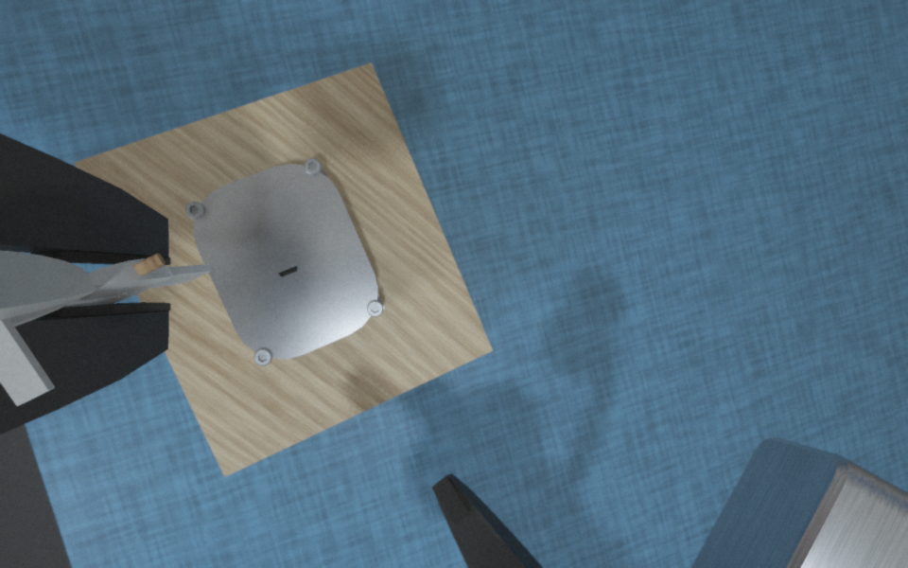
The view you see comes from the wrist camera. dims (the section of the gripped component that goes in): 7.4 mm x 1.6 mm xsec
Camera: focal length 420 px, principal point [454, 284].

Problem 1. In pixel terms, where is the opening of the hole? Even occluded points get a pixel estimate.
[288, 271]

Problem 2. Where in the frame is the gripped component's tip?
[199, 273]

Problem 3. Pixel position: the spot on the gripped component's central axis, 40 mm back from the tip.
[67, 289]

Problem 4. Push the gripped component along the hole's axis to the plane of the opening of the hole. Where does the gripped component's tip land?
[273, 277]

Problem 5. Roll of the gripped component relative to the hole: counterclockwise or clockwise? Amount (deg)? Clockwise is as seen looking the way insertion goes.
Counterclockwise, 4 deg

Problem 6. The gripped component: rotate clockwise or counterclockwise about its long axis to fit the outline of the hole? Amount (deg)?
Clockwise, 4 deg

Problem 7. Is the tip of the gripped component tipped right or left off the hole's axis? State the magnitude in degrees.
Right, 2 deg

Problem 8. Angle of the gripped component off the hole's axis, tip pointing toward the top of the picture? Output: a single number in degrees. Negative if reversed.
5

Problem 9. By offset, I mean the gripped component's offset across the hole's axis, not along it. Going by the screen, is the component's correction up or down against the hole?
The correction is up on the screen.

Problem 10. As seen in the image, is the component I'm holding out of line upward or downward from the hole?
downward
